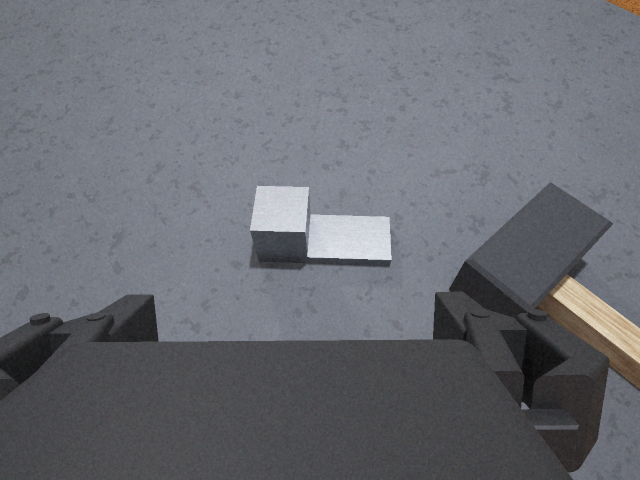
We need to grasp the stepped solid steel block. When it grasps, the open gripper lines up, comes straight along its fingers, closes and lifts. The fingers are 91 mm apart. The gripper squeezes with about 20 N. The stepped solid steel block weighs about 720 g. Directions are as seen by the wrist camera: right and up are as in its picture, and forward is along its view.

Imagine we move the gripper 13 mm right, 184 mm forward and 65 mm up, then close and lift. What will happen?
A finger hits the stepped solid steel block on the way in.

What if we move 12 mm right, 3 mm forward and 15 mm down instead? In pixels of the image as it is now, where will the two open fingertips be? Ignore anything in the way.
(195, 363) and (466, 361)

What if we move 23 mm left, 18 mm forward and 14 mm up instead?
(113, 274) and (357, 272)

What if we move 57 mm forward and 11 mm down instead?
(203, 321) and (400, 319)

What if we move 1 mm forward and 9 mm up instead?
(158, 293) and (432, 290)
